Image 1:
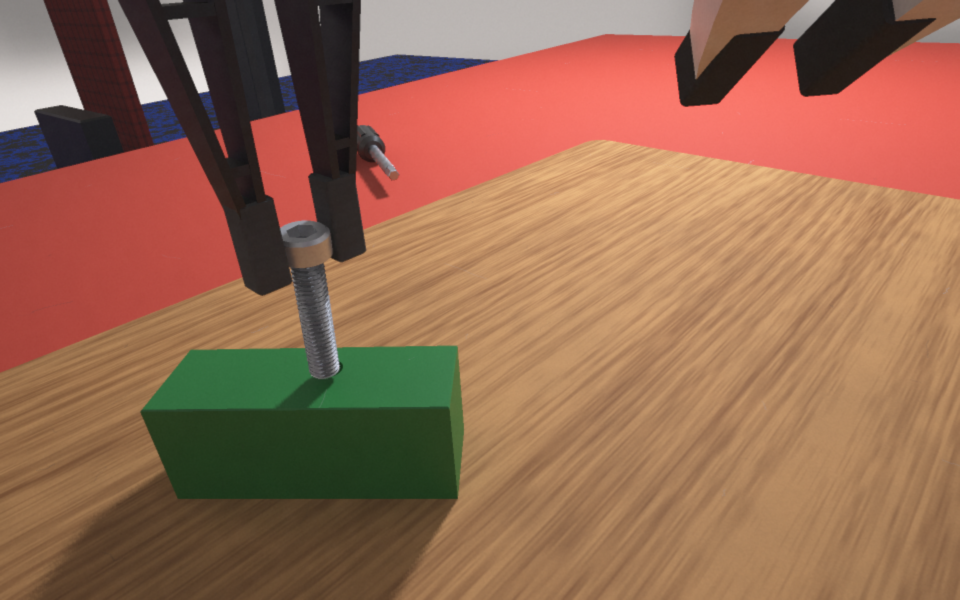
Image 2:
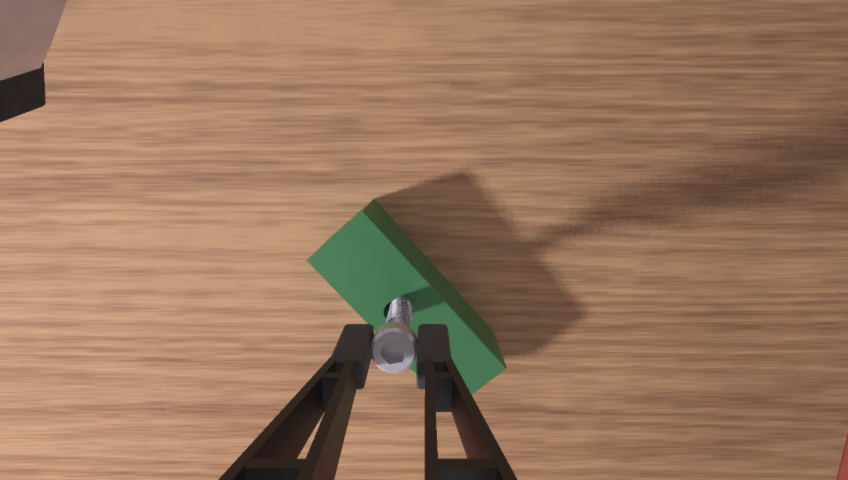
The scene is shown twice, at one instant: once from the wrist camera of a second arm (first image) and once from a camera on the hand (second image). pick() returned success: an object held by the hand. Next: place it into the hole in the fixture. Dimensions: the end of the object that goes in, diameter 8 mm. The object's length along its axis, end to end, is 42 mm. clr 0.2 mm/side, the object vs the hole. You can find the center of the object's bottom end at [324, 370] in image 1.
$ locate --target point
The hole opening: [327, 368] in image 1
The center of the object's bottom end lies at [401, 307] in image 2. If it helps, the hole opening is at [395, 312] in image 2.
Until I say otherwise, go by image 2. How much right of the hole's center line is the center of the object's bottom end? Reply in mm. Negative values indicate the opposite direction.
1.8

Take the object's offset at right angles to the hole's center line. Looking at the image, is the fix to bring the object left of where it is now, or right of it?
The fix is to bring it left.

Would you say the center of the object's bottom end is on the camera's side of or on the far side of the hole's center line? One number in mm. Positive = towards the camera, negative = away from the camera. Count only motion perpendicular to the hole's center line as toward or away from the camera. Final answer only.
3.1

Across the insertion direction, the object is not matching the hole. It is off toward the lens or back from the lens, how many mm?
Toward the lens, 3.1 mm.
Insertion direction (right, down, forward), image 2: [0.00, -0.22, 0.98]
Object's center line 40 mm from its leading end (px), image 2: [394, 349]

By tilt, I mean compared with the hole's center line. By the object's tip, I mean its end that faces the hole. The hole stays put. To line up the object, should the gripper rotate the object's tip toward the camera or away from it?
Rotate the tip 6° toward the camera.

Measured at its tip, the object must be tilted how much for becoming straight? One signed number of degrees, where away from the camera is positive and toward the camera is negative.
-6°
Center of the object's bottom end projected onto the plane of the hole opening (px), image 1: [326, 376]
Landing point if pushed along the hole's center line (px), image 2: [401, 305]
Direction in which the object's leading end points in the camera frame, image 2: [-0.01, -0.12, 0.99]
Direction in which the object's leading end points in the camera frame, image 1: [-0.02, 0.83, 0.56]
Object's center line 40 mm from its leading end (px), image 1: [302, 237]
